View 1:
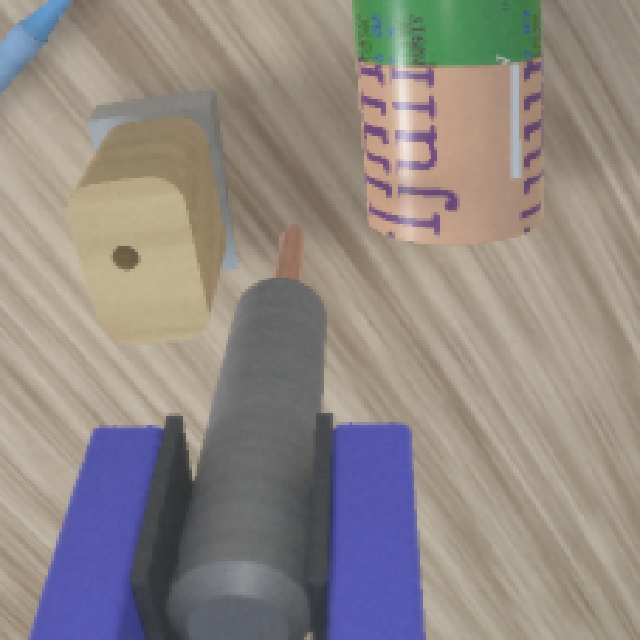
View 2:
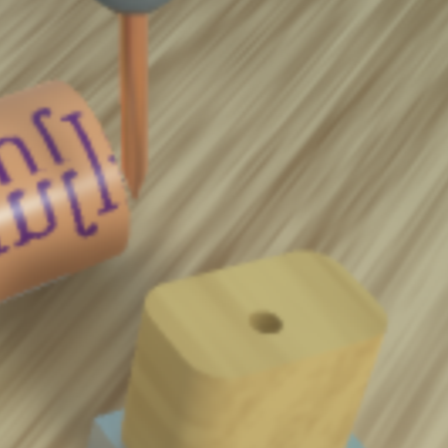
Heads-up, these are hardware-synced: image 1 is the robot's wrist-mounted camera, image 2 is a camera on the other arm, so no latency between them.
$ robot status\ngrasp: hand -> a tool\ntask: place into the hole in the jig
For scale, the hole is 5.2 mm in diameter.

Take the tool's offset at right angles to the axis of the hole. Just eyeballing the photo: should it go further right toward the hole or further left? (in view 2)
It should go further right.
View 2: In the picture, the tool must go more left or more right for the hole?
More right
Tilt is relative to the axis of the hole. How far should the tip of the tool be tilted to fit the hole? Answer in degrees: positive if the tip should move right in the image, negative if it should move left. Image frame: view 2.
-8°
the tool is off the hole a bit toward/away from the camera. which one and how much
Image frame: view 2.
away, 22 mm
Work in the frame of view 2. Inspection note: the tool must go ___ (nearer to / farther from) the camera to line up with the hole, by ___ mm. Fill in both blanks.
Nearer to, 22 mm
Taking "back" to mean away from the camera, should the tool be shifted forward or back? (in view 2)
forward
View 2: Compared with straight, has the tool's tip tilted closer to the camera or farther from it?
Farther from the camera.
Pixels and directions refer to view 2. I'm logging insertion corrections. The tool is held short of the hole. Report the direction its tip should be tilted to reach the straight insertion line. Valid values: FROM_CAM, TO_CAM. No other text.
TO_CAM
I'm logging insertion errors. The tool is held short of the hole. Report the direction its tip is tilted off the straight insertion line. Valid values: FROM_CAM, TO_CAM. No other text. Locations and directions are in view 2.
FROM_CAM
